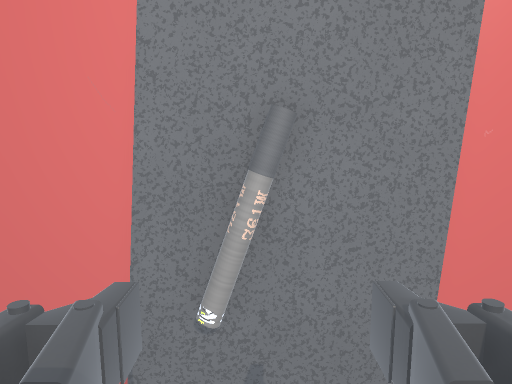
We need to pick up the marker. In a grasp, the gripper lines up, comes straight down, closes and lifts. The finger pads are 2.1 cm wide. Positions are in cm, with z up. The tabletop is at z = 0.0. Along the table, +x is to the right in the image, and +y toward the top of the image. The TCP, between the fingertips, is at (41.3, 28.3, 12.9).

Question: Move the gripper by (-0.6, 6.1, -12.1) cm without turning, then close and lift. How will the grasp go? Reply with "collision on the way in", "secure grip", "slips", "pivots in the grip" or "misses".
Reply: secure grip
